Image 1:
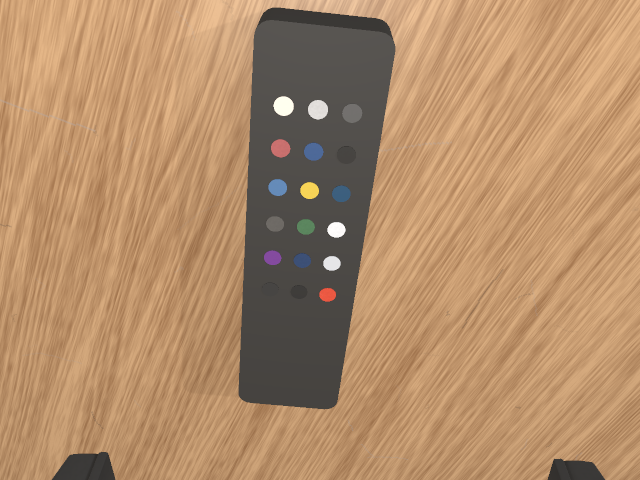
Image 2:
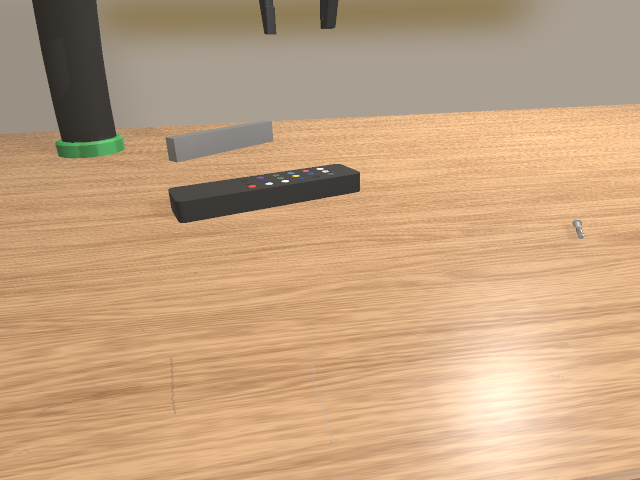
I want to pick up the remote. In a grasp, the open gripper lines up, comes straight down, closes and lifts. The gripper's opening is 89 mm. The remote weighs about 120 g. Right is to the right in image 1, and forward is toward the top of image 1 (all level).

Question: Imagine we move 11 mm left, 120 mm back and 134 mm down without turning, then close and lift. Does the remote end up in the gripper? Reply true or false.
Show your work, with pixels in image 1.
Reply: Open fingertips: (216, 393) and (397, 396)
Their height above the table: 10 mm
Way in: clear.
The fingers overlap it by 9 mm from their tips.
They only catch its edge, so the first finger pushes it aside.
Answer: false

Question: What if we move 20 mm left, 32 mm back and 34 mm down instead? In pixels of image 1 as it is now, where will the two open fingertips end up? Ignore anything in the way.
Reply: (97, 436) and (417, 441)

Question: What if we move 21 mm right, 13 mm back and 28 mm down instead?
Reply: (236, 406) and (589, 410)

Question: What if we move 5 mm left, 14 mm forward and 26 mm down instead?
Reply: (113, 328) and (504, 332)
